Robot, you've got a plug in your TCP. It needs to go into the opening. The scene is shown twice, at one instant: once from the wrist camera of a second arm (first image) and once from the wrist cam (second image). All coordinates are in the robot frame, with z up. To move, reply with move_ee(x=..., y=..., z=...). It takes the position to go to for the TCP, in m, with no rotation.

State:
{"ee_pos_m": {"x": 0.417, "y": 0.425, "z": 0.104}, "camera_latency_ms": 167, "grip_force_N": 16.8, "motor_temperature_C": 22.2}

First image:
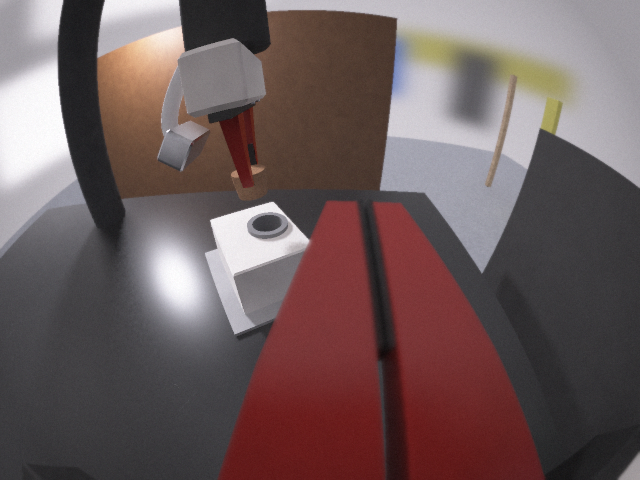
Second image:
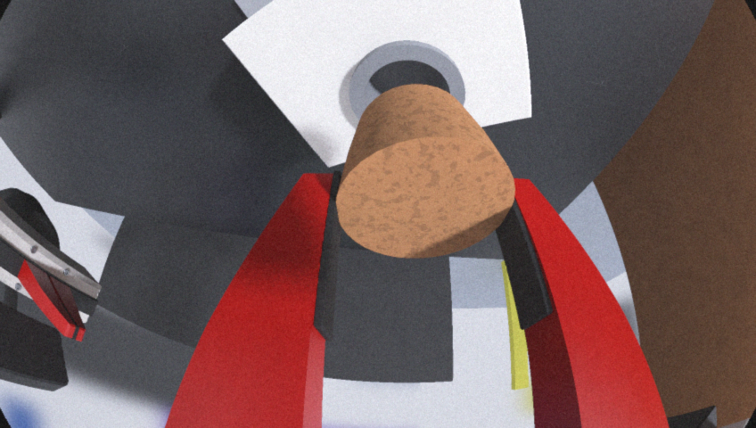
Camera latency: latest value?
167 ms

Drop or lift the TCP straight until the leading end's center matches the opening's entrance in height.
move_ee(x=0.417, y=0.425, z=0.073)

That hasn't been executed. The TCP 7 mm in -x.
move_ee(x=0.410, y=0.425, z=0.104)
